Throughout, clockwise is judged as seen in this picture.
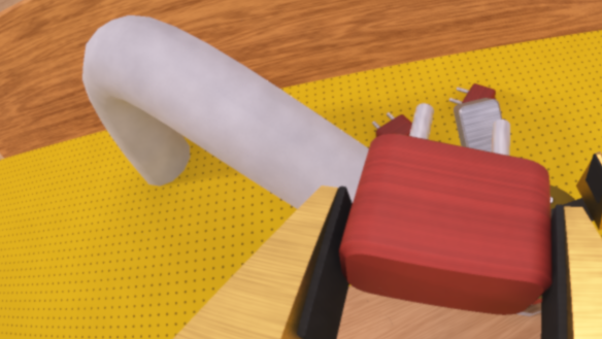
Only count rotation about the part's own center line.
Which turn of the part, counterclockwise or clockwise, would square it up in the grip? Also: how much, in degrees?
counterclockwise, 11°
